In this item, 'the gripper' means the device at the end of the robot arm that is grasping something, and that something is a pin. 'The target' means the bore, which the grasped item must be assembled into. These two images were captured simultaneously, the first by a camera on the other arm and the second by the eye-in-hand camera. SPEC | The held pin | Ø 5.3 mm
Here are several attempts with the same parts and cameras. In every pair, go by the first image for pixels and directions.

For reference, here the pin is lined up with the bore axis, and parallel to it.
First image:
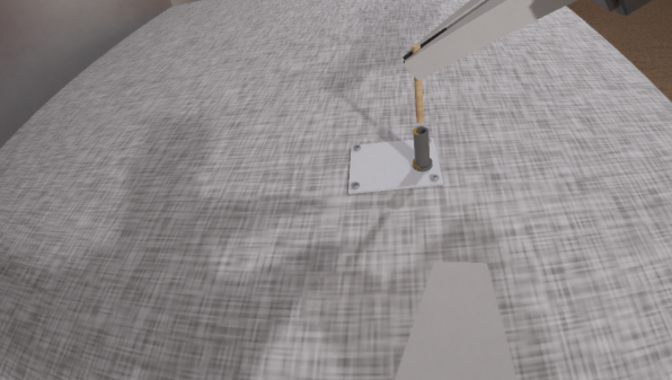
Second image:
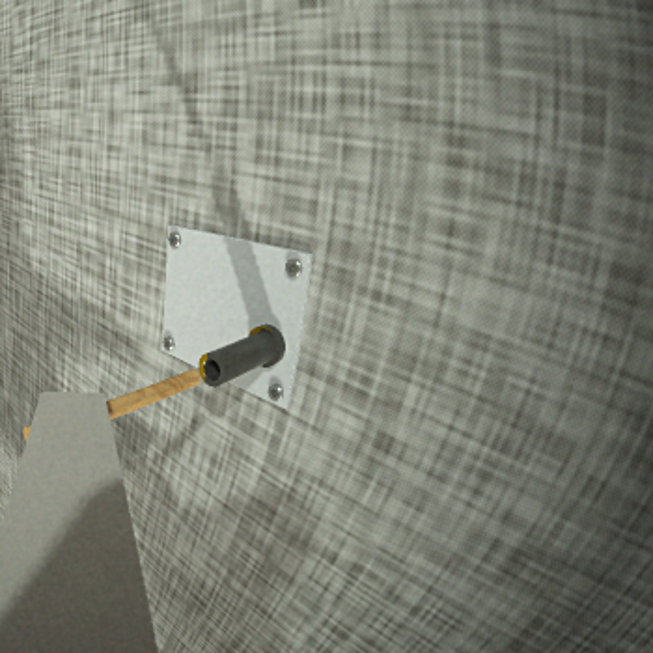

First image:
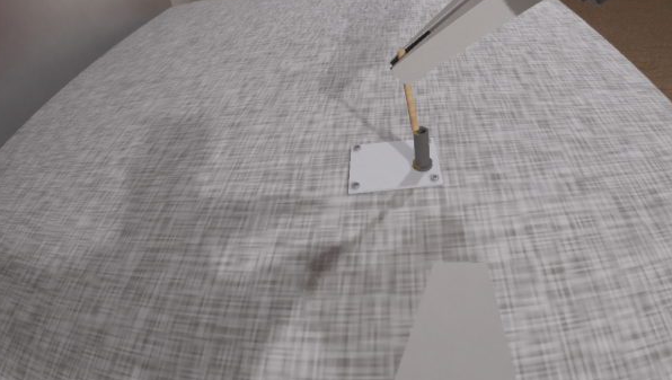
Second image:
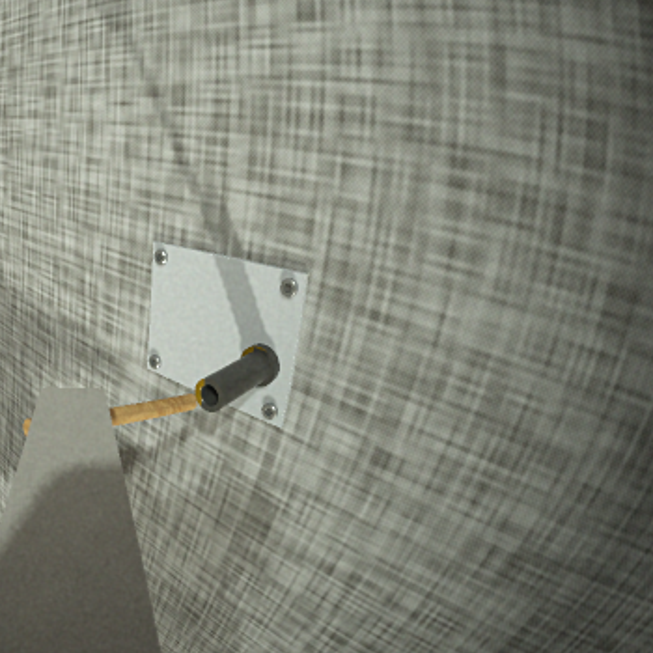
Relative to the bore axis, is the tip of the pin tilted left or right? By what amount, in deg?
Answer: Right, 6 degrees
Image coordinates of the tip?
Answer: (415, 129)
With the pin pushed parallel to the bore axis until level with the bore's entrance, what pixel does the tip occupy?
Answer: (415, 133)
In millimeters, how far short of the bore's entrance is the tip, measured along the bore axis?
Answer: 4 mm

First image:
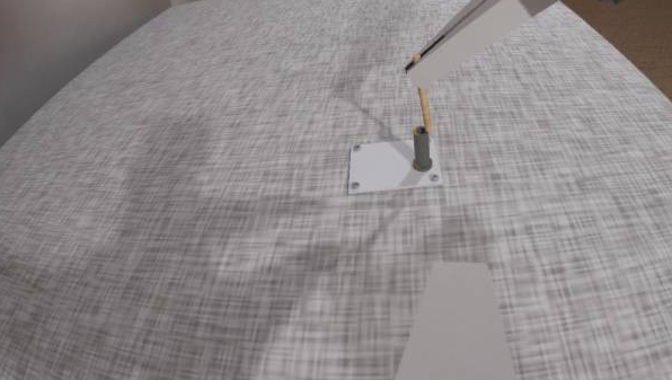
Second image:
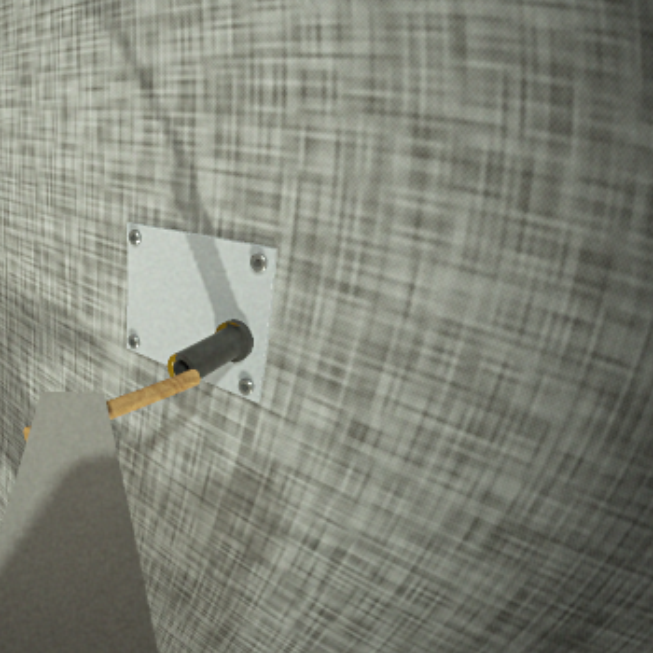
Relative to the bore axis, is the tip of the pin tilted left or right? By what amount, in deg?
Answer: Right, 6 degrees
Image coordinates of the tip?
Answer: (428, 129)
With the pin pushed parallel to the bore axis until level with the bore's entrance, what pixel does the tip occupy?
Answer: (428, 130)
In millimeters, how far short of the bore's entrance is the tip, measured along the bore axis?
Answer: 0 mm
